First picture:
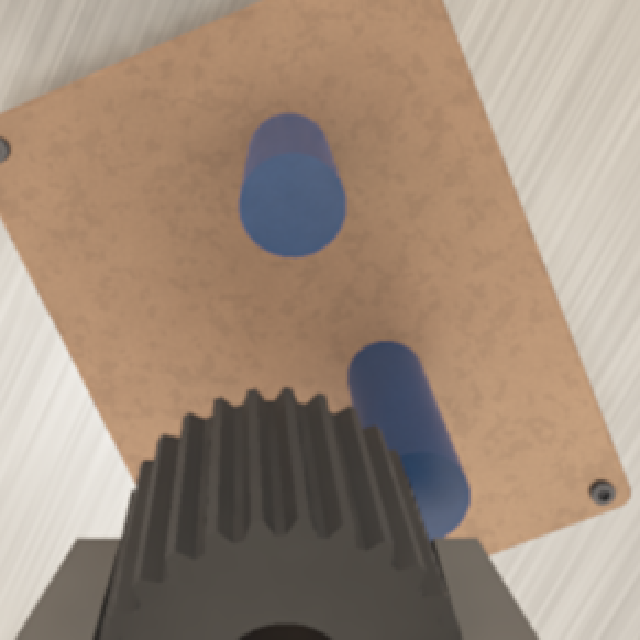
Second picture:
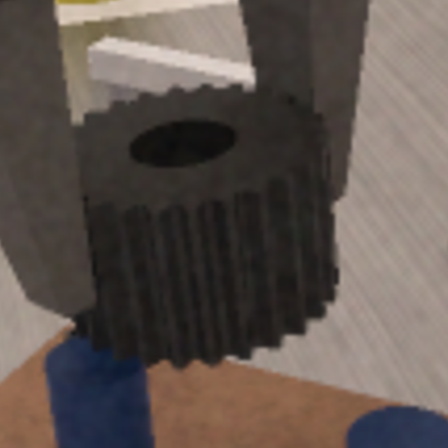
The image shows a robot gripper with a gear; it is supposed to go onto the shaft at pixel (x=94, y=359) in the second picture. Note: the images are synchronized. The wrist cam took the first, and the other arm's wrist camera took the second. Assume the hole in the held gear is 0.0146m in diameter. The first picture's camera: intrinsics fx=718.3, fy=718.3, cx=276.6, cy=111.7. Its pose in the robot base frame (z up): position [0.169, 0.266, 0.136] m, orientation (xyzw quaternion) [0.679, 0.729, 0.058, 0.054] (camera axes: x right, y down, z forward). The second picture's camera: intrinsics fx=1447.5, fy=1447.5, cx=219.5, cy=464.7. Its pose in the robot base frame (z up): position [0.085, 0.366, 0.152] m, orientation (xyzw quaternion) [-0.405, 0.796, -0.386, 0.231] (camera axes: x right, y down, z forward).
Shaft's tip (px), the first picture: (420, 498)
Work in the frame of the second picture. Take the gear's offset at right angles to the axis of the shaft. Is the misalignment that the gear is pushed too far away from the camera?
Yes
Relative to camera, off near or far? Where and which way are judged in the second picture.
Far
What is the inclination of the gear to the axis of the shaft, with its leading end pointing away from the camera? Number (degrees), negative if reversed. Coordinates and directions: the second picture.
0
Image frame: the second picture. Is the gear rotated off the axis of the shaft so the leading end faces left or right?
Right
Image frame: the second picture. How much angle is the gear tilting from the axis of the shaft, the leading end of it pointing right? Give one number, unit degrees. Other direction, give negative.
3
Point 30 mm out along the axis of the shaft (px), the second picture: (69, 155)
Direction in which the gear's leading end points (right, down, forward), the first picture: [-0.05, -0.18, 0.98]
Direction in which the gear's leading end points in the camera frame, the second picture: [0.11, 0.79, 0.60]
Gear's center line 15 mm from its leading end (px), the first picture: (277, 613)
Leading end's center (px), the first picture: (271, 517)
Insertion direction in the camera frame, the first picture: [0.00, -0.16, 0.99]
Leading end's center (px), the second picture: (203, 293)
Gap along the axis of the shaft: 1 mm
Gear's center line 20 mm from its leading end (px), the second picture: (185, 165)
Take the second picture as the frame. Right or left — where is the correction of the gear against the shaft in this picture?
Left
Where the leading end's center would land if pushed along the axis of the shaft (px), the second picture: (204, 301)
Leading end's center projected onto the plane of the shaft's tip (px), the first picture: (271, 510)
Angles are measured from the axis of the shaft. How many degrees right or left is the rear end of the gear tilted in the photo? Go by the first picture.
3° right.
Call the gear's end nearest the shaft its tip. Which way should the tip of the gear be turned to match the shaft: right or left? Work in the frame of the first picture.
Right
